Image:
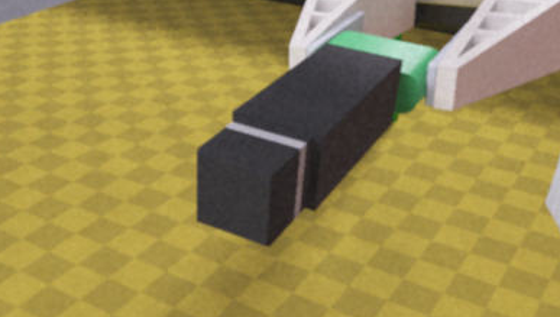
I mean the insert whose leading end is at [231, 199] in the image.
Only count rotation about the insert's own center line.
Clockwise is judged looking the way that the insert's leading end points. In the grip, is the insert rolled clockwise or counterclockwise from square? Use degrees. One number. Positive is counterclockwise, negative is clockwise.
+5
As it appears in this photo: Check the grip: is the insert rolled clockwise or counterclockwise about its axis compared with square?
clockwise
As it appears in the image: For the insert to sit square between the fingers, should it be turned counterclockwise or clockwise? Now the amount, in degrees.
counterclockwise, 5°
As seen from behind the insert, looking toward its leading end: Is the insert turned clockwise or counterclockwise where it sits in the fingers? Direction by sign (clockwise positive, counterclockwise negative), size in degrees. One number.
-5
